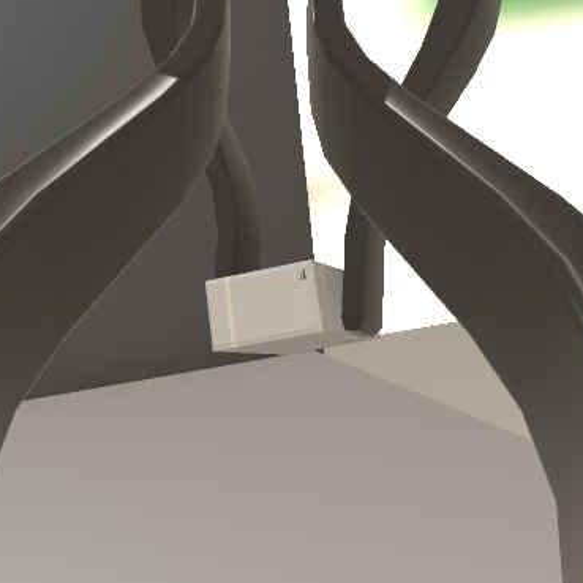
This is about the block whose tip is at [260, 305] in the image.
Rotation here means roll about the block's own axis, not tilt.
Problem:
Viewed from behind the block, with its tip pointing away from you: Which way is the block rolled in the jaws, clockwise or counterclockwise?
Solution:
Clockwise
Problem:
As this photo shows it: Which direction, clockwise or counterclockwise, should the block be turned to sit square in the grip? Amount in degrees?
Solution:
Clockwise, 11°
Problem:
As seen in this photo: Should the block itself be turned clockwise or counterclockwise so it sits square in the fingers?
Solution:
Clockwise
